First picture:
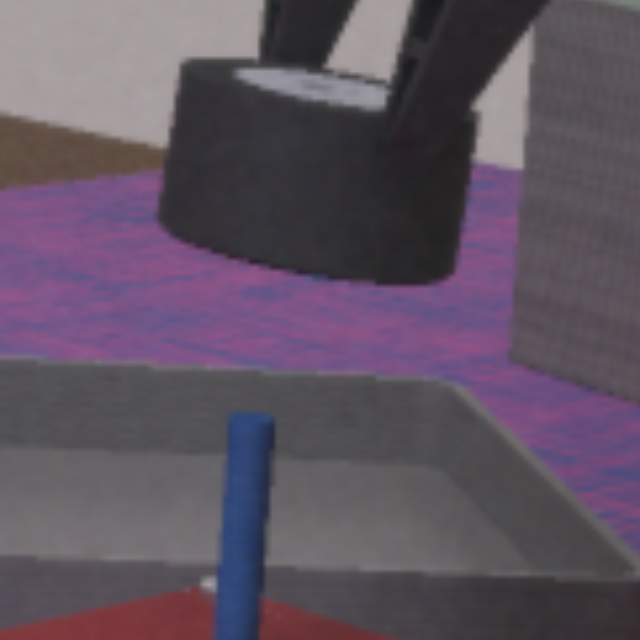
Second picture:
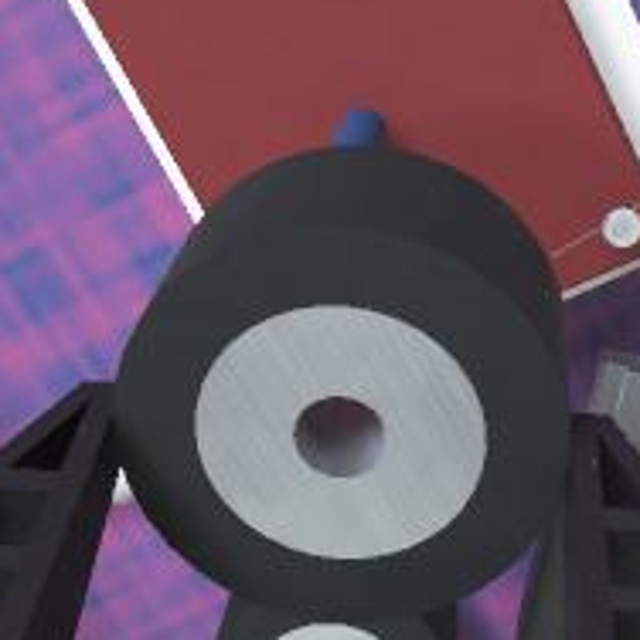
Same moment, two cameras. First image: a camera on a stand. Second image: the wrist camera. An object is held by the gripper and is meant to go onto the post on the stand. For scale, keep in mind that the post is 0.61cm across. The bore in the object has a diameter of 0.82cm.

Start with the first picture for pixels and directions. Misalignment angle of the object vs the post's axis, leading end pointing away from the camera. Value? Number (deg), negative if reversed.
0
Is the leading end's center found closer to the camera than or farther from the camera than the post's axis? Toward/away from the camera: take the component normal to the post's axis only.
Farther
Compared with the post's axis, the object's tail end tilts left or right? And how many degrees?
5° right
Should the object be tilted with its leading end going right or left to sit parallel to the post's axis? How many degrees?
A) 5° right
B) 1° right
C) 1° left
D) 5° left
A
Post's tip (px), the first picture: (252, 416)
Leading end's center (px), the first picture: (304, 248)
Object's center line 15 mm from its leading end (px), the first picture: (322, 136)
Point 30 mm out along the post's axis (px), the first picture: (269, 187)
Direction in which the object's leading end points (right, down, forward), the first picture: [-0.16, 0.99, -0.01]
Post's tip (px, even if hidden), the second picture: (339, 198)
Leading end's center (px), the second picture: (366, 331)
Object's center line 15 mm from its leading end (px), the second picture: (349, 402)
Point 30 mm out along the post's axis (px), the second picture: (308, 287)
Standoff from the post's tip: 21.1 mm
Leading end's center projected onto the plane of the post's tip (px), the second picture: (381, 265)
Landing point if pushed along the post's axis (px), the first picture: (292, 408)
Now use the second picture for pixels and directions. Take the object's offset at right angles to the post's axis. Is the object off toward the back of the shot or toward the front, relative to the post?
Toward the back
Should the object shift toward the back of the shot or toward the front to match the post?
Toward the front
